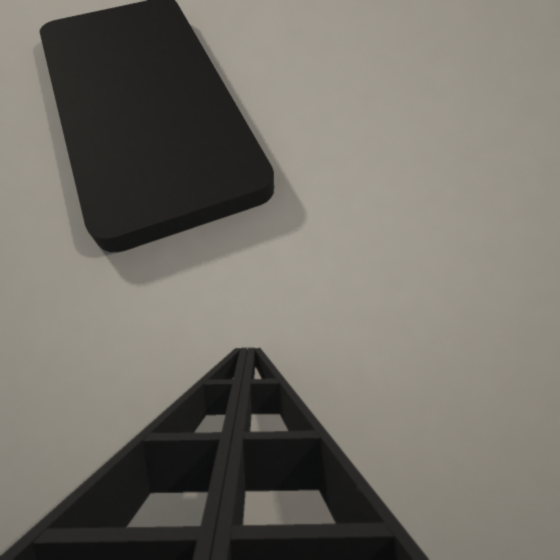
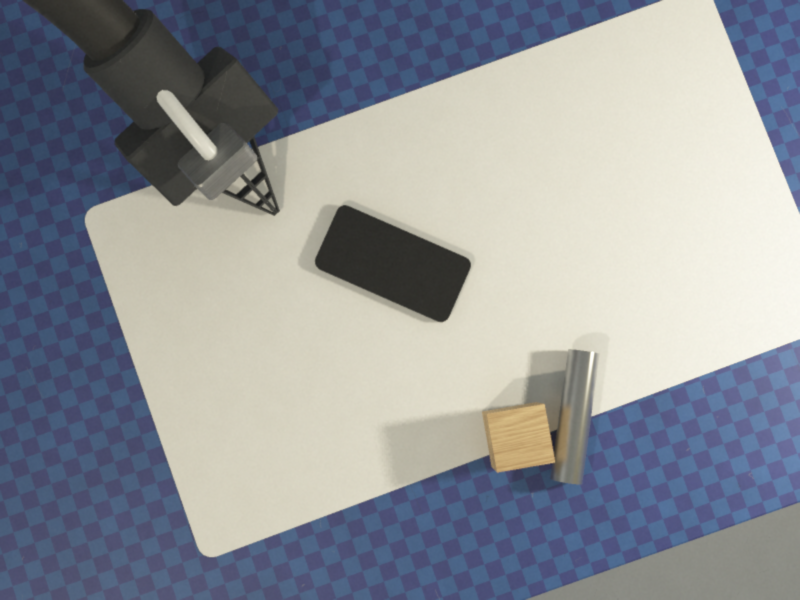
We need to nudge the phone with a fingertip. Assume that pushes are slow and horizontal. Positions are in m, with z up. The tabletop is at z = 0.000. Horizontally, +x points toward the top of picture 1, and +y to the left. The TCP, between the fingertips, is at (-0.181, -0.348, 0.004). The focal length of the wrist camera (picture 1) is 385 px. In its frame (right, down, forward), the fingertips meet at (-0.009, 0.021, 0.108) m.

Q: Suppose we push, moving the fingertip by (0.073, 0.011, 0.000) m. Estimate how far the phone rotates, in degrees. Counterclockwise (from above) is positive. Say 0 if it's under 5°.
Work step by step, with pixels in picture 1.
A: The push goes from (248, 356) to (226, 164).
In picture 1, it goes mostly up.
The center of mass is at (143, 99).
The push's line passes right of the center of mass.
Pushing up, right of the center of mass, turns it counterclockwise.
Answer: 7
